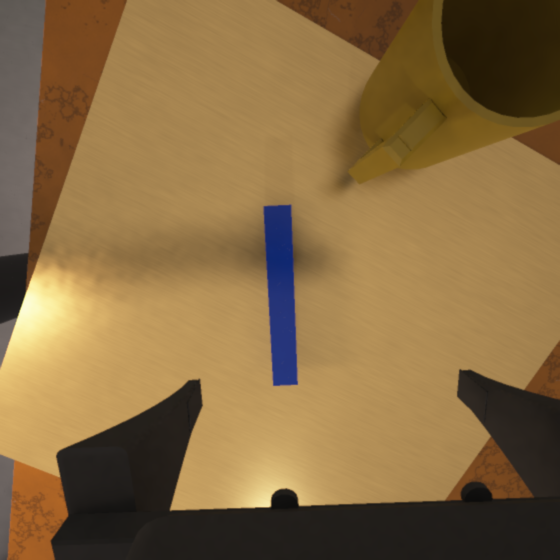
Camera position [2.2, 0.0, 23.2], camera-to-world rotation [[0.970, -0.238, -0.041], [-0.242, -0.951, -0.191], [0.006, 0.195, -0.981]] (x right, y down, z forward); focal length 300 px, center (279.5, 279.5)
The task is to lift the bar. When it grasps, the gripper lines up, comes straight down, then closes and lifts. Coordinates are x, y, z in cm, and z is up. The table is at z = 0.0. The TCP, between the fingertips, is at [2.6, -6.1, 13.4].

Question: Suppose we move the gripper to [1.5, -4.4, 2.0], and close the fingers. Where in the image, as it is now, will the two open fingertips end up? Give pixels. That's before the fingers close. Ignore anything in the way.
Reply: [219, 285] and [346, 281]

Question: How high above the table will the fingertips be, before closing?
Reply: 2.0 cm

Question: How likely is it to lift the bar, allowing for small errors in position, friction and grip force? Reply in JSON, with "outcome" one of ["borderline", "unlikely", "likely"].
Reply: {"outcome": "likely"}

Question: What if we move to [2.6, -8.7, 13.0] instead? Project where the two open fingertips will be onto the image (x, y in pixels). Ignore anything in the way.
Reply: [223, 444] and [460, 435]

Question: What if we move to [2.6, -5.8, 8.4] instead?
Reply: [224, 332] and [401, 325]
